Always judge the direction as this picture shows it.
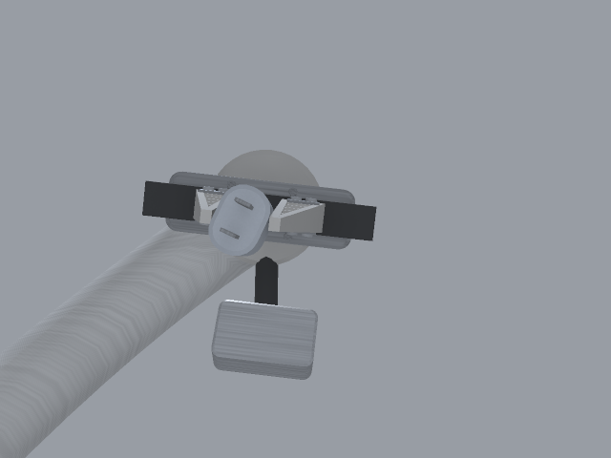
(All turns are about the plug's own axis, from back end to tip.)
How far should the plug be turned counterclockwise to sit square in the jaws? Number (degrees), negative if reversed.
+19
